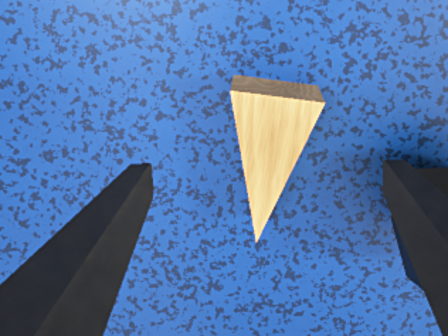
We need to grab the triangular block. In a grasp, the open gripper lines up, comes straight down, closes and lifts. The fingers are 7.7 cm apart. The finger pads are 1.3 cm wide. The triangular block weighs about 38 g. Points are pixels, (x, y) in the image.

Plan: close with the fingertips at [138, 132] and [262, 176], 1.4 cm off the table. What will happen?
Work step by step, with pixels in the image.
Way in: a finger hits the triangular block at [267, 200].
Answer: A finger hits the triangular block on the way in.
